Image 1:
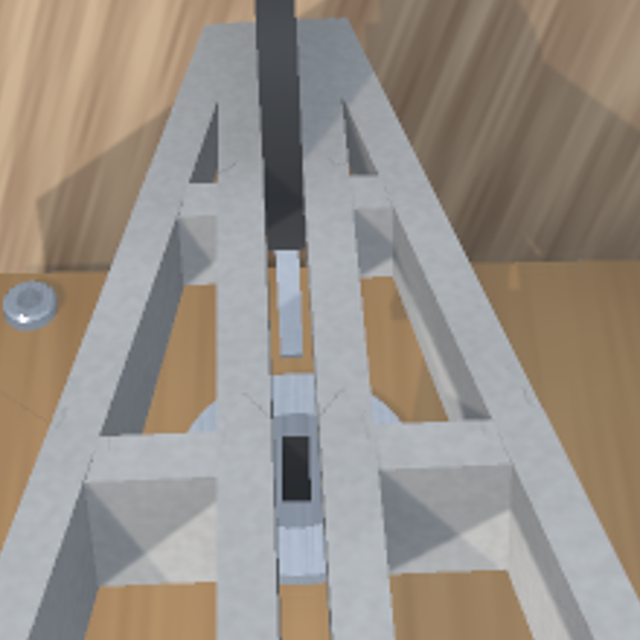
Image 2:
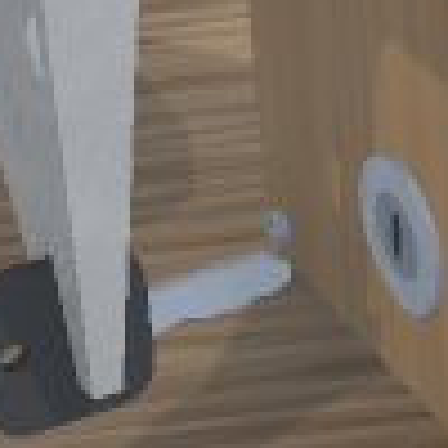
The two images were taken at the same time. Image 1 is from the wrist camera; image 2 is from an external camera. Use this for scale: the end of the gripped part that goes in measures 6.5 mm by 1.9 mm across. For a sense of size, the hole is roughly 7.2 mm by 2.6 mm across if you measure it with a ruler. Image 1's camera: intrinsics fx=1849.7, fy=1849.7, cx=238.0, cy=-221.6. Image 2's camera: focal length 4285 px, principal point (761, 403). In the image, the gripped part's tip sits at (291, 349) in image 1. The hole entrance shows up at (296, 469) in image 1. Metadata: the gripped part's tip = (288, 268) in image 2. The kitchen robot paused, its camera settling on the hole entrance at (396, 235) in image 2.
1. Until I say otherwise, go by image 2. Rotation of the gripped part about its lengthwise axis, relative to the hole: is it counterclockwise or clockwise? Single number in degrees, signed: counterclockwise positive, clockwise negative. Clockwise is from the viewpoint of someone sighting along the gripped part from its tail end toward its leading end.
2
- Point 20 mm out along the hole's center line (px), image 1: (288, 313)
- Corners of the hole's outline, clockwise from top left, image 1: (282, 437), (309, 436), (311, 502), (282, 502)
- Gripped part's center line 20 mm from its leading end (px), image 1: (283, 176)
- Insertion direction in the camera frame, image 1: [0.05, 0.86, 0.51]
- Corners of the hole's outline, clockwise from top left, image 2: (390, 208), (399, 217), (402, 263), (393, 254)
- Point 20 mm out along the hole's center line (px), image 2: (259, 279)
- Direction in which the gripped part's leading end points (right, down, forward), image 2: [0.86, -0.30, 0.42]
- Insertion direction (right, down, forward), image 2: [0.86, -0.30, 0.42]
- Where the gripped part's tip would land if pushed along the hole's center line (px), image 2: (396, 234)
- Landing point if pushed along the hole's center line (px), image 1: (297, 470)
